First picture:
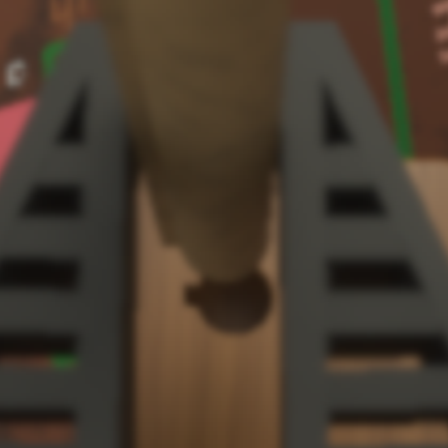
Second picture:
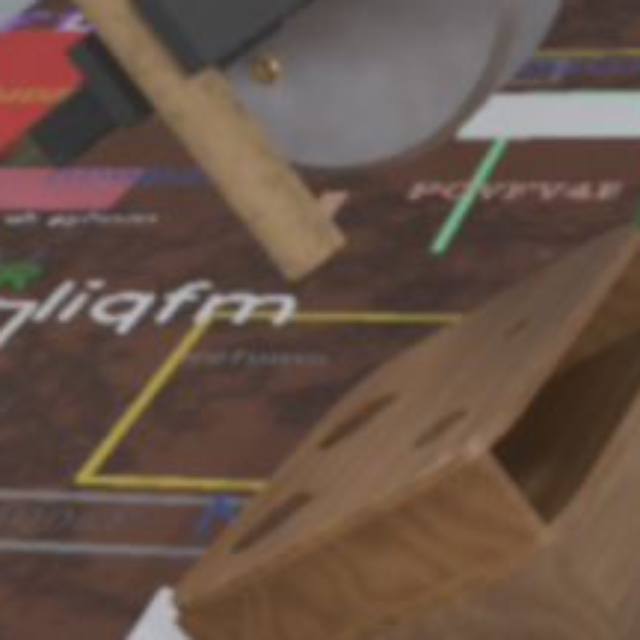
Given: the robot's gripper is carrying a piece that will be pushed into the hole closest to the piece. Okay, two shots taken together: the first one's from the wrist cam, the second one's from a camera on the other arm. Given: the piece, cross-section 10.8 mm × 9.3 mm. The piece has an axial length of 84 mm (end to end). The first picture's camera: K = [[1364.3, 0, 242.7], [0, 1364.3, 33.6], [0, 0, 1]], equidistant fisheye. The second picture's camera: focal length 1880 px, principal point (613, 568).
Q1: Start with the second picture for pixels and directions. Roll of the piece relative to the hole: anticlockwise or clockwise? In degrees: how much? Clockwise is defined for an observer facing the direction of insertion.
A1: 2° anticlockwise
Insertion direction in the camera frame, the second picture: [0.57, 0.76, 0.31]
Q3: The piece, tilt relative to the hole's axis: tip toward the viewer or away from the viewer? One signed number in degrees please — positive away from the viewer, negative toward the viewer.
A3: 0
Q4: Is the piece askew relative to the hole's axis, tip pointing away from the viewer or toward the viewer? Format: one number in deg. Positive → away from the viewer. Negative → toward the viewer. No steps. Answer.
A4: 0
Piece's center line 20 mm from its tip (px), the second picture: (229, 152)
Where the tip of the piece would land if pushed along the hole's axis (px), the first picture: (227, 291)
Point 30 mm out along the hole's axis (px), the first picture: (232, 245)
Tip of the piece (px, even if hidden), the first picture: (224, 237)
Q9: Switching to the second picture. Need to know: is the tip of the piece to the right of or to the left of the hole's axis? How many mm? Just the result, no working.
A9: 0.4 mm right
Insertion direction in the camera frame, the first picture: [0.00, 0.36, 0.93]
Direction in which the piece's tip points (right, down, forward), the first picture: [0.00, 0.36, 0.93]
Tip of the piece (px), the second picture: (315, 264)
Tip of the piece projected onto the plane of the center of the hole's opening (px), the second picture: (441, 428)
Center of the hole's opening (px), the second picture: (438, 428)
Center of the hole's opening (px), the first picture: (234, 296)
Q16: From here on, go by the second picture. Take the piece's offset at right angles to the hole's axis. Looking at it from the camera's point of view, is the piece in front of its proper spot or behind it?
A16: front
